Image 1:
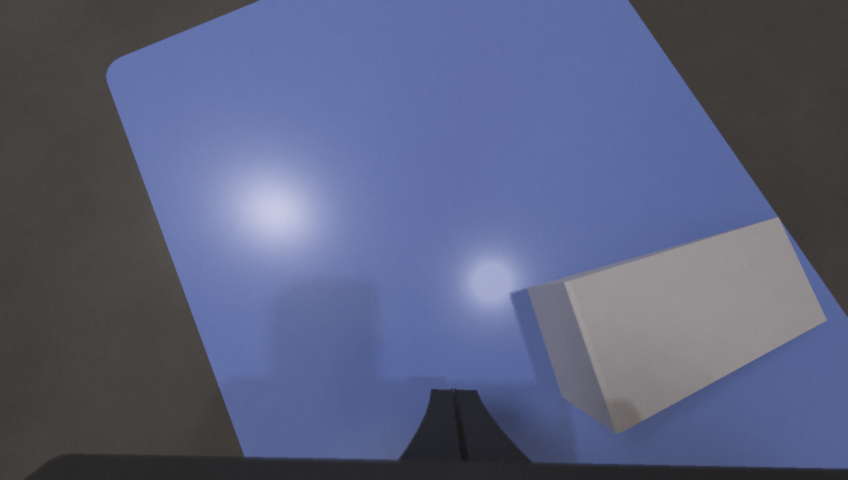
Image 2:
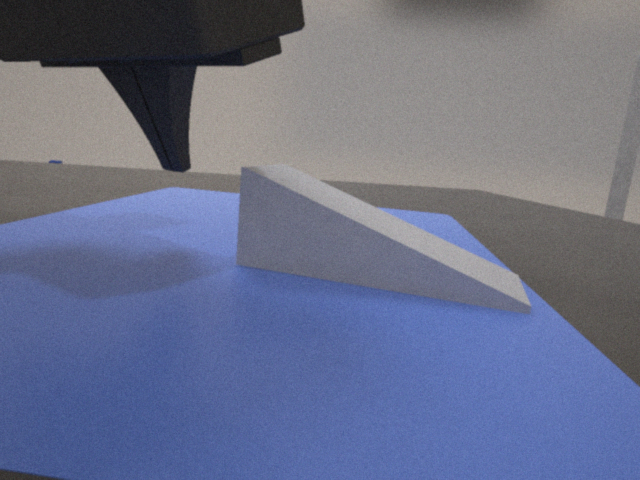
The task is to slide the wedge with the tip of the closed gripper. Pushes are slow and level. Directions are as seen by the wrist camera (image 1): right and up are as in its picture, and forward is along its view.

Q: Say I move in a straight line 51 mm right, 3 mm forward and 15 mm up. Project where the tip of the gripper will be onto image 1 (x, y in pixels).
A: (607, 346)

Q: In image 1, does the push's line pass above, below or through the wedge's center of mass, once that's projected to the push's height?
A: Through it

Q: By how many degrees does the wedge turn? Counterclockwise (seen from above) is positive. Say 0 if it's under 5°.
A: 0
